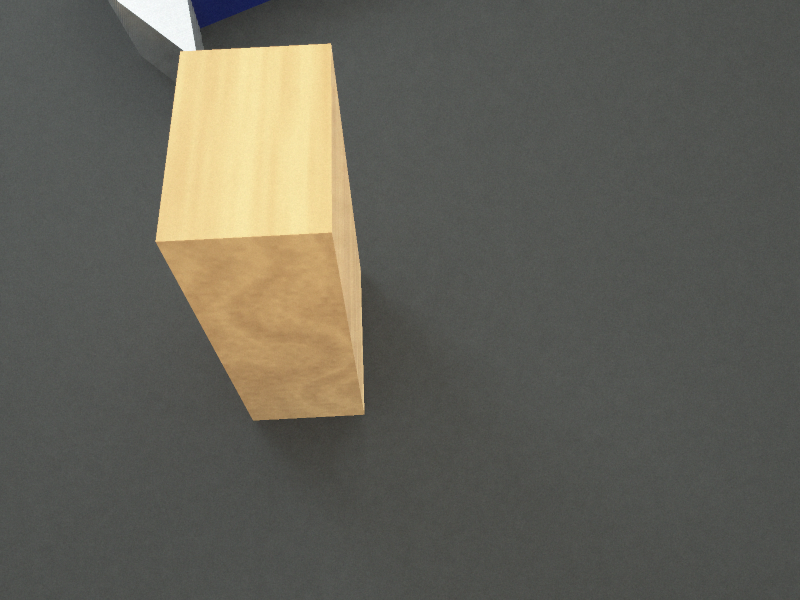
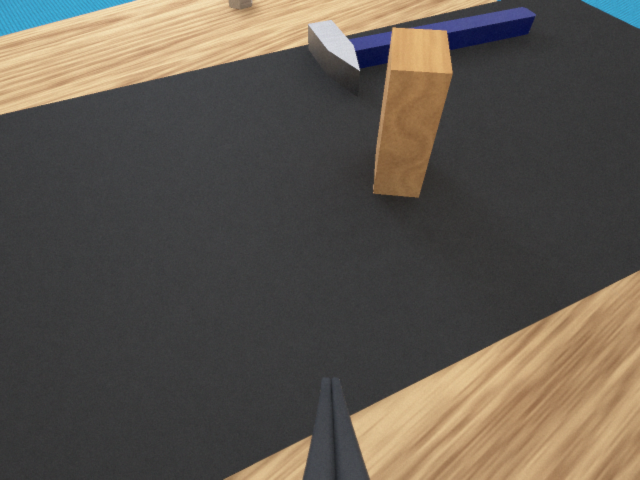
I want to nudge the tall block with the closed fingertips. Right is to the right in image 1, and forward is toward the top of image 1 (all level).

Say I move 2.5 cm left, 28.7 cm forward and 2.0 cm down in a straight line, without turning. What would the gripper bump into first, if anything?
Nothing
